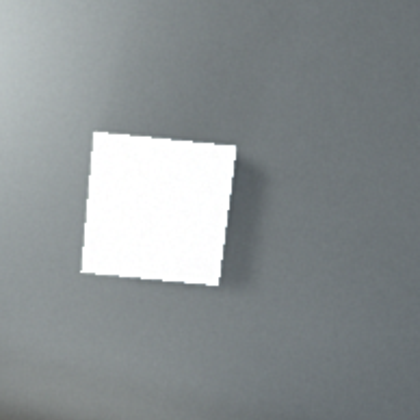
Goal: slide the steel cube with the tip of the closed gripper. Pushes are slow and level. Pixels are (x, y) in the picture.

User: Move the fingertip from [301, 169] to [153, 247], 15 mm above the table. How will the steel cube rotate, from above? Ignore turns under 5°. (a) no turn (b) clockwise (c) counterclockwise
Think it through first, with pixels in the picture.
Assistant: In the picture, it goes mostly left.
The center of mass is at [154, 203].
The push's line passes below the center of mass.
Pushing left, below the center of mass, turns it clockwise.
Answer: b
